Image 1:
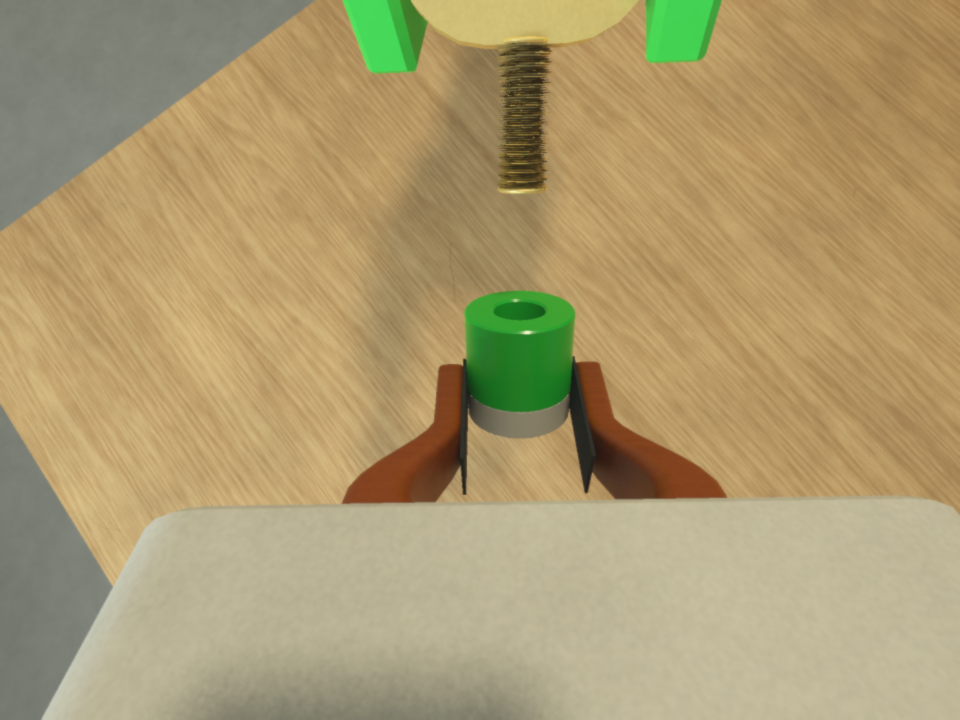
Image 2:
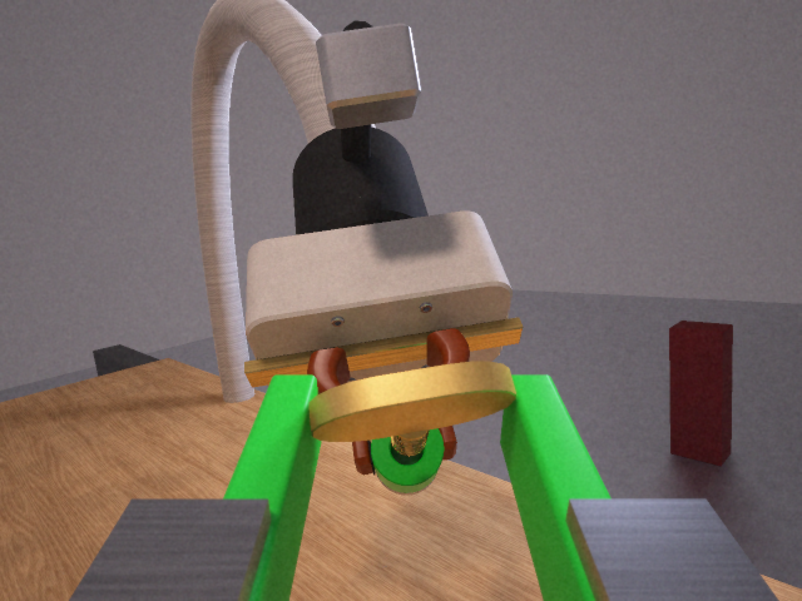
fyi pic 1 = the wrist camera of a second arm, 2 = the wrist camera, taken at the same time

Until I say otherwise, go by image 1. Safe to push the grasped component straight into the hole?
Not yet. Tilt the grasped component's rear end 2° to the near side, pivoting on its tip. Move the grasped component 0.23 cm to the near side. Then slide it straight in.
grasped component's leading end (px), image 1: (522, 190)
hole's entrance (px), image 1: (519, 309)
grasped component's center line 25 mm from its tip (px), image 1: (524, 40)
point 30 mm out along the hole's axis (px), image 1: (521, 158)
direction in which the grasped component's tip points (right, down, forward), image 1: [0.02, 0.90, 0.44]
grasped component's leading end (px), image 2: (408, 438)
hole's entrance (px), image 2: (407, 447)
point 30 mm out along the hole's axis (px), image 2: (409, 425)
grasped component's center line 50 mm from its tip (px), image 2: (414, 391)
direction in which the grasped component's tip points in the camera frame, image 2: [0.00, 0.41, 0.91]
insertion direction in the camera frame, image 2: [0.00, 0.45, 0.90]
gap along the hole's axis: 2.39 cm
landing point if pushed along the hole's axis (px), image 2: (407, 454)
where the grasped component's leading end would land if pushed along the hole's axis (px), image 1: (520, 305)
